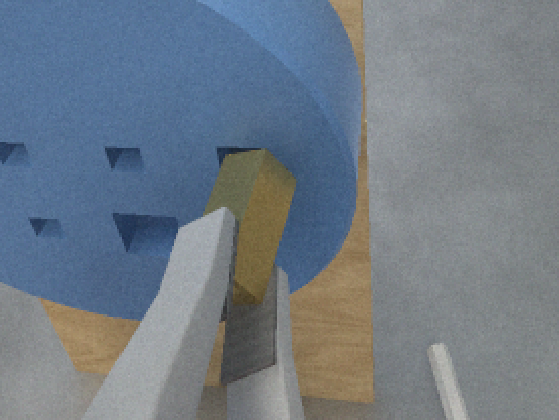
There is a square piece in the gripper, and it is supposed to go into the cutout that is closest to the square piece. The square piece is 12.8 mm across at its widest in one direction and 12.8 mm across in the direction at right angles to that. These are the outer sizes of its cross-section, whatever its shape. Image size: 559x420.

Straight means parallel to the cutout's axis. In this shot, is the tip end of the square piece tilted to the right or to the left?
It's tilted to the right.
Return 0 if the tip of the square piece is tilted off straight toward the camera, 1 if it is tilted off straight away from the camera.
0
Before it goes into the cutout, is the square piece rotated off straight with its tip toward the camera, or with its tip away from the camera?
It's rotated with its tip toward the camera.
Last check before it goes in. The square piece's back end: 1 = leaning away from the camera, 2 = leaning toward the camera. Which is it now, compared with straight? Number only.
1
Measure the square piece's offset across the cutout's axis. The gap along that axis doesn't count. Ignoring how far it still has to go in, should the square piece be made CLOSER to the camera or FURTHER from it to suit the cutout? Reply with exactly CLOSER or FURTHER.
FURTHER
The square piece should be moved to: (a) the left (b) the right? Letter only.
a
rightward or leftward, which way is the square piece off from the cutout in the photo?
rightward
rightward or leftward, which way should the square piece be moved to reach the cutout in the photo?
leftward
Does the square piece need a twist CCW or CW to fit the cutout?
It needs a 28° twist CW.
